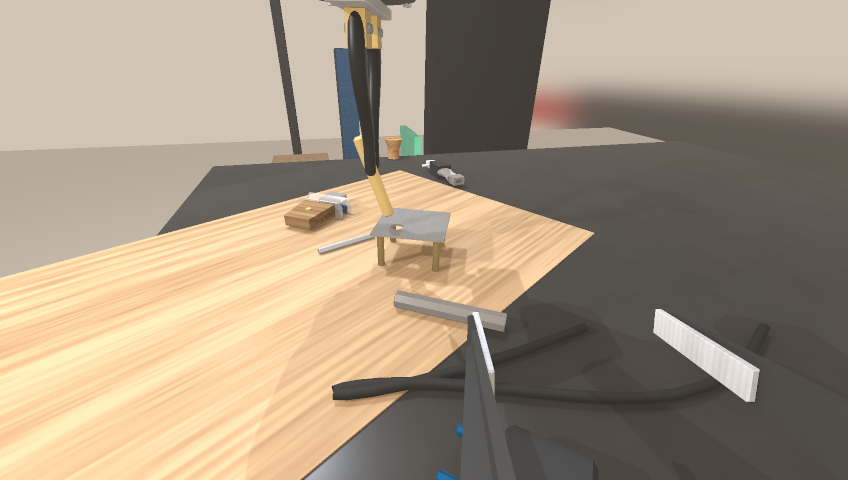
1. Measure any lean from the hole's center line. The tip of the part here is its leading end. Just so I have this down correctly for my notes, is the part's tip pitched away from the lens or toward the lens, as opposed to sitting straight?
Toward
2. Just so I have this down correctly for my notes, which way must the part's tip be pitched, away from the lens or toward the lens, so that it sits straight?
Away
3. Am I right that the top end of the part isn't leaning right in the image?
Yes
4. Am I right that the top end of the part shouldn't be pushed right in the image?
No
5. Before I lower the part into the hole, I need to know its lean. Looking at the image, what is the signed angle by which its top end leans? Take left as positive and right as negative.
18°
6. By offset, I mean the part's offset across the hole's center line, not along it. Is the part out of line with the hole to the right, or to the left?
left
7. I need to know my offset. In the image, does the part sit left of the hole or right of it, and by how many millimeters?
Left of it, 5.8 mm
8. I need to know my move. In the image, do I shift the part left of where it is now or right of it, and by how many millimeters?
Right of it, 5.8 mm
